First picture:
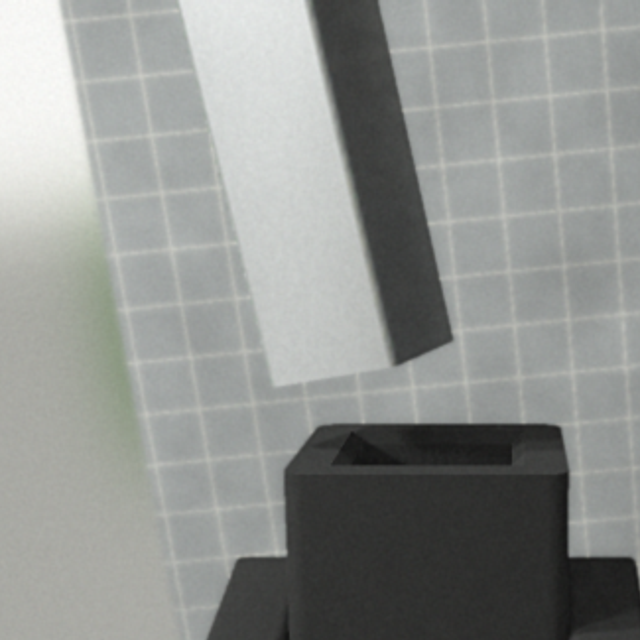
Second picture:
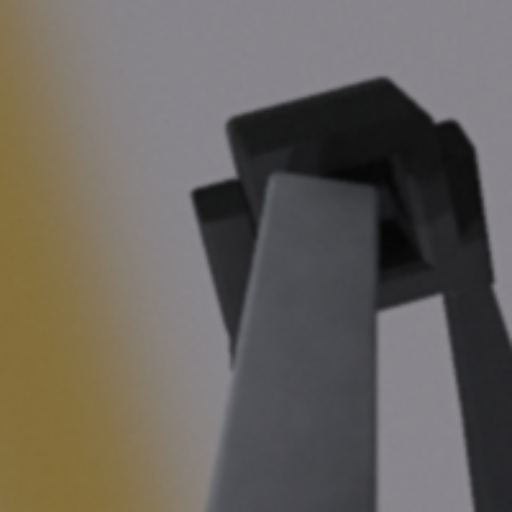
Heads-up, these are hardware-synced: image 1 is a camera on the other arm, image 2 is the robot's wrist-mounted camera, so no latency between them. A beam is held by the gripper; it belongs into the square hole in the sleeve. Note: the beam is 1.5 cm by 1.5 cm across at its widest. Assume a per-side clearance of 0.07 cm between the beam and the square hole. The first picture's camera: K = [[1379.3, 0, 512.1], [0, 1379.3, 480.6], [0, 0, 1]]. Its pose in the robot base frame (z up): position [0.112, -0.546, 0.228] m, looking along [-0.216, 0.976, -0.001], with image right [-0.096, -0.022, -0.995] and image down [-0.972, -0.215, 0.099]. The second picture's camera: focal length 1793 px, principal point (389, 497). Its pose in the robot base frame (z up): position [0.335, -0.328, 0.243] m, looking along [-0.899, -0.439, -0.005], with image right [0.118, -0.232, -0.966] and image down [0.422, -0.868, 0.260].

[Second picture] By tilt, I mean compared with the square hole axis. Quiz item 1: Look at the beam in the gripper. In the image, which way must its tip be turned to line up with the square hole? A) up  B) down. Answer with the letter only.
B
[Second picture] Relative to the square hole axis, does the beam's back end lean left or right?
Left
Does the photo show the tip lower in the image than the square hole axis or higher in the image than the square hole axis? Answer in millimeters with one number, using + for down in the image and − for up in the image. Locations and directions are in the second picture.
-1.6
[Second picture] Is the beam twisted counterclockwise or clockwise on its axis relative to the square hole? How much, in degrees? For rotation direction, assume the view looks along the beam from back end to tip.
Clockwise, 21°
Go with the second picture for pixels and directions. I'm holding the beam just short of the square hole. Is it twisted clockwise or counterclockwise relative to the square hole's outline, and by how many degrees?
Clockwise, 21 degrees.
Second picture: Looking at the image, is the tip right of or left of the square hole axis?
Left
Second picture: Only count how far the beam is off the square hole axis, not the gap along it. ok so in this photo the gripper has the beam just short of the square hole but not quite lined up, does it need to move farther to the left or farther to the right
farther to the right
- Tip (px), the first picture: (365, 363)
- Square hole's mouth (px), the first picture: (433, 446)
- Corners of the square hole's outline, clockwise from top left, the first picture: (362, 432), (512, 432), (512, 462), (345, 462)
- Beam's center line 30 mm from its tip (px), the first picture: (296, 71)
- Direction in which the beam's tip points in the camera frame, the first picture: [0.21, 0.96, 0.20]
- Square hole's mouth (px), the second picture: (360, 224)
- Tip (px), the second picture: (317, 231)
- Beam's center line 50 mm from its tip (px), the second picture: (304, 365)
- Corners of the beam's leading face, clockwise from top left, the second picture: (271, 171), (379, 187), (363, 290), (257, 274)
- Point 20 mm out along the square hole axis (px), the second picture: (389, 263)
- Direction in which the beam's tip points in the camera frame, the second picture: [-0.01, -0.44, 0.90]
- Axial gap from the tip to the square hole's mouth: 8.2 mm
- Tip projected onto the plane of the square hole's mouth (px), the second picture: (307, 216)
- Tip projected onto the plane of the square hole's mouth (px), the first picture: (367, 440)
